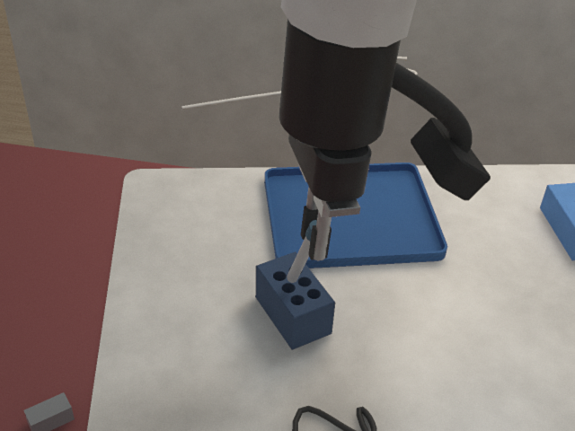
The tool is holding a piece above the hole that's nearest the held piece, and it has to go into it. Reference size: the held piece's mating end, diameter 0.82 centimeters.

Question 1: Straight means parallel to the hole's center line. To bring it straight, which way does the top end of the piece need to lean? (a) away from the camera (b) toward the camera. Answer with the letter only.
a
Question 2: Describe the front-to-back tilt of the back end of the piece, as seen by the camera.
Leaning toward the camera
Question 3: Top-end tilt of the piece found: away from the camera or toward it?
The top end is tilted 15.8° toward the camera.
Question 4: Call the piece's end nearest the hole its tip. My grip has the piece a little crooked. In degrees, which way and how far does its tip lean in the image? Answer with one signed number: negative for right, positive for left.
11.3°
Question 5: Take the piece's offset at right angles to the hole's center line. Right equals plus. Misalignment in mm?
2 mm
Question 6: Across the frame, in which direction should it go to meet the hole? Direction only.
left
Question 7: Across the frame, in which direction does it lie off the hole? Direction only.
right
